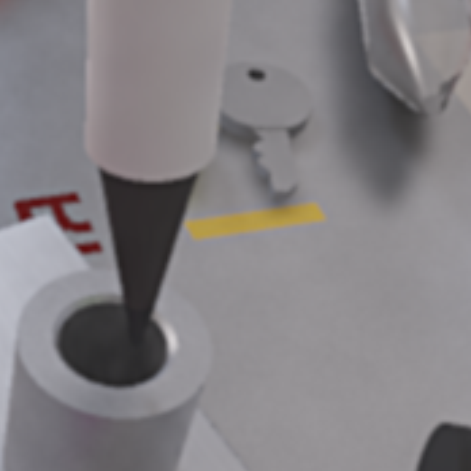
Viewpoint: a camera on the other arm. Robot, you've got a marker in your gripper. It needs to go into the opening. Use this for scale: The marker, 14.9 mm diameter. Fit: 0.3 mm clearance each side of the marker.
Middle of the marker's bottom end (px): (136, 343)
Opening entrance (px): (114, 339)
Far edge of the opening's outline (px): (124, 299)
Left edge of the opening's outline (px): (59, 327)
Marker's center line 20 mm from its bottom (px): (145, 219)
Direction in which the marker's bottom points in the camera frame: [0.01, 0.72, 0.70]
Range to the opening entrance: 16.1 cm
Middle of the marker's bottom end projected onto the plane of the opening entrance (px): (132, 360)

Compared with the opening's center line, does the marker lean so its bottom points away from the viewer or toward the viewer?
Toward

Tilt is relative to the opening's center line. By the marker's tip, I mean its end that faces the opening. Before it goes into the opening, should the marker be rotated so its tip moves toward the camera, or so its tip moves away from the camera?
It should be rotated so its tip moves away from the camera.

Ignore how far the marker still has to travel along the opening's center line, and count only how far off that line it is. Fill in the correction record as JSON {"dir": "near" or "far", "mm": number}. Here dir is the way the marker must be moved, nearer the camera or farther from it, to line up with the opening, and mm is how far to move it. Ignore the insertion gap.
{"dir": "far", "mm": 3.0}

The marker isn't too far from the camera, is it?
No, it isn't.

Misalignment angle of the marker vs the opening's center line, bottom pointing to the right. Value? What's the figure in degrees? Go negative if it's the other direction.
7

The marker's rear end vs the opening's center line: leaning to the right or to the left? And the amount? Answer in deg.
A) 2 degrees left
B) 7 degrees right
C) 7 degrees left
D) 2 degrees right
C
